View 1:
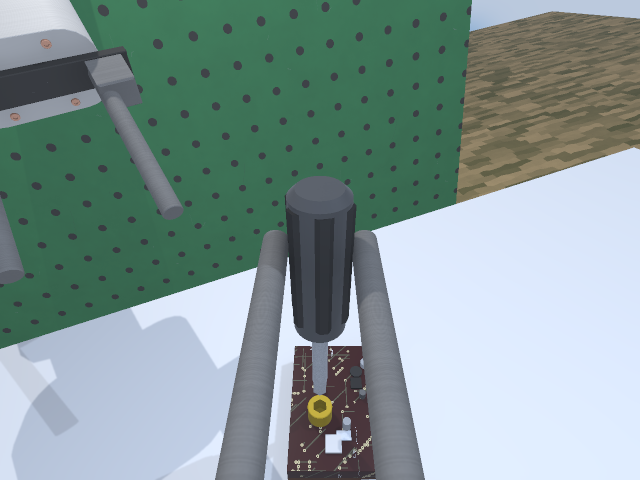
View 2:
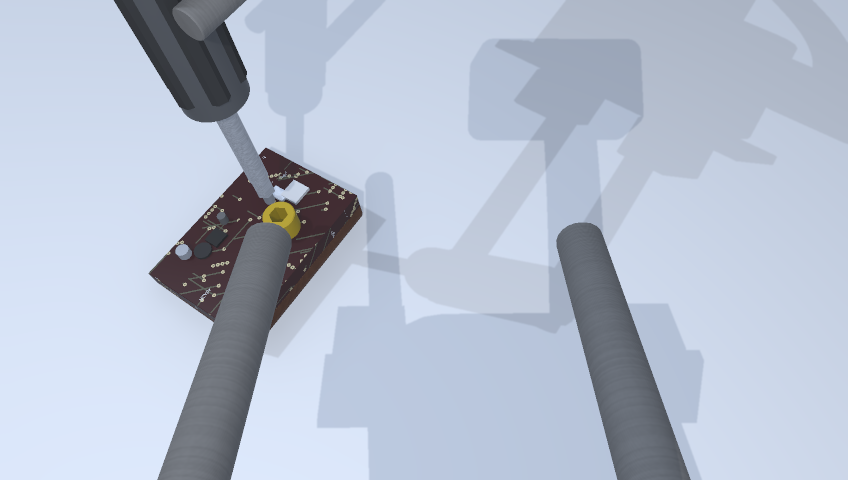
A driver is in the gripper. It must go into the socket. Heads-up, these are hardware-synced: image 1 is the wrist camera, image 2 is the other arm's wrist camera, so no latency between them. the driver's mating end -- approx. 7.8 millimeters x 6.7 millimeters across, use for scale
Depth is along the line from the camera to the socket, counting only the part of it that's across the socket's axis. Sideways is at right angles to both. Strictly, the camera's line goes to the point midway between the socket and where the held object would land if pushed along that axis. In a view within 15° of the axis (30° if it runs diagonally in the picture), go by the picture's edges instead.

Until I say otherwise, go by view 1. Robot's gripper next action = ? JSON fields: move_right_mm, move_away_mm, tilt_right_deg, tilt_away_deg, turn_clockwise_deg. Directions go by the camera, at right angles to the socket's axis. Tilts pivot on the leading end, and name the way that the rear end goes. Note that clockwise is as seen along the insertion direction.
{"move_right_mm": 0.0, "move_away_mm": 0.0, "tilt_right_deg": 0, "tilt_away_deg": 0, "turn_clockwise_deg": 0}
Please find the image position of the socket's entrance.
(319, 406)
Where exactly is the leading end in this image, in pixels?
(319, 389)
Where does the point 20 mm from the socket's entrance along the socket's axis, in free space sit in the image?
(319, 387)
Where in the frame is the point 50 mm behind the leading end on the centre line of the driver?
(319, 330)
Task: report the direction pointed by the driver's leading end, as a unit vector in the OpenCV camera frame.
[0.00, 0.79, 0.61]
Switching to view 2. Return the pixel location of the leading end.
(266, 191)
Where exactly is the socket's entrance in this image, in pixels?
(278, 214)
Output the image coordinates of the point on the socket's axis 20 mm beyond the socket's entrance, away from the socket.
(264, 188)
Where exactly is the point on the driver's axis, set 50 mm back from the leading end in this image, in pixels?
(222, 108)
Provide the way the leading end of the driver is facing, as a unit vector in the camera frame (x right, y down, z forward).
[0.09, 0.50, 0.86]
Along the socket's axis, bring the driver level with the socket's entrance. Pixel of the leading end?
(278, 214)
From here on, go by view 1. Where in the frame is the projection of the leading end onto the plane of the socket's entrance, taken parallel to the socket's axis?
(320, 406)
